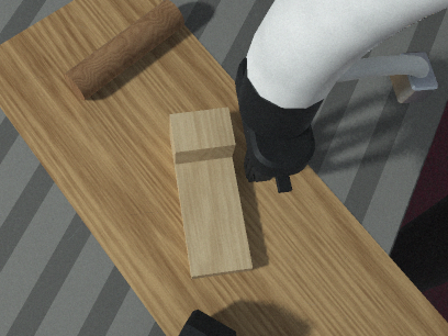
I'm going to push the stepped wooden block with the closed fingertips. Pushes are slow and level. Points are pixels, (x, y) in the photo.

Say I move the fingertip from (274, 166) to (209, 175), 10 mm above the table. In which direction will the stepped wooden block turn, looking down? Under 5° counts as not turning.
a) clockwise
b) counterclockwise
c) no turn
c
